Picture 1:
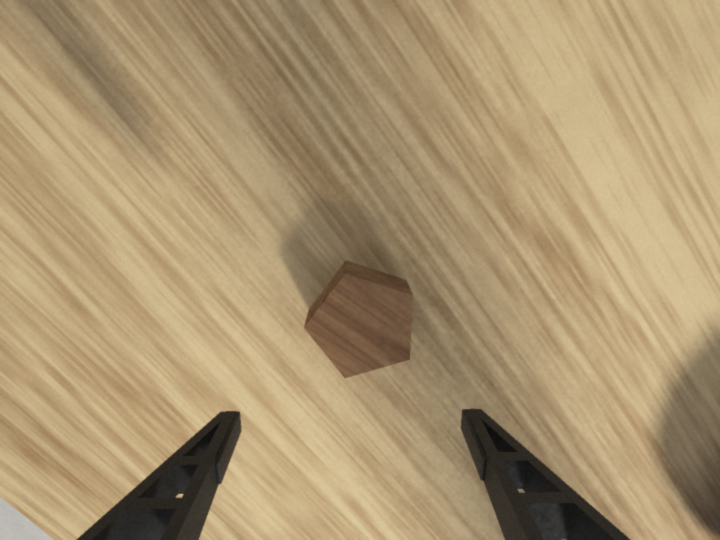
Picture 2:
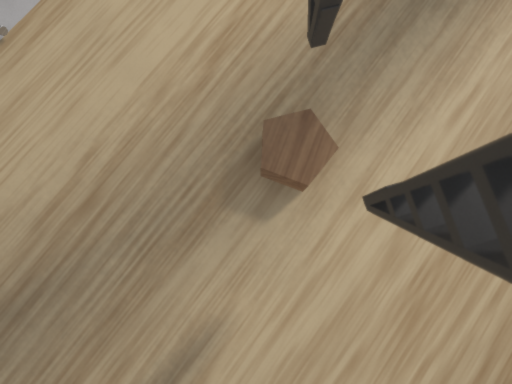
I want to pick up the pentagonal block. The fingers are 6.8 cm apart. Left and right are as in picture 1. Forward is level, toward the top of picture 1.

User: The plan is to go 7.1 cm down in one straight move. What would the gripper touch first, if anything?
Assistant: The table
